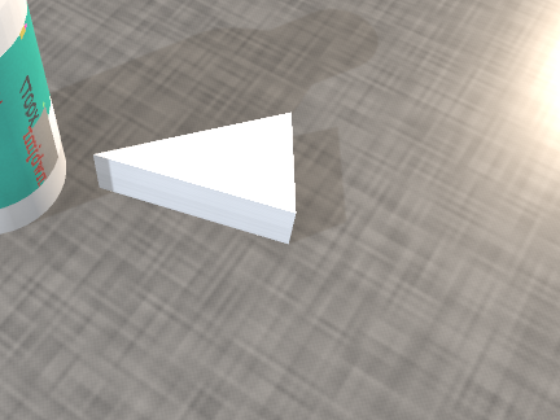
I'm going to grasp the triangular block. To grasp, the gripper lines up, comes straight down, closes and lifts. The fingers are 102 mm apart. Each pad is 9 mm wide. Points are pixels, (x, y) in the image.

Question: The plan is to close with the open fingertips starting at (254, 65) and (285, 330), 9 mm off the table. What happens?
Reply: It's held firmly, and lifts cleanly.
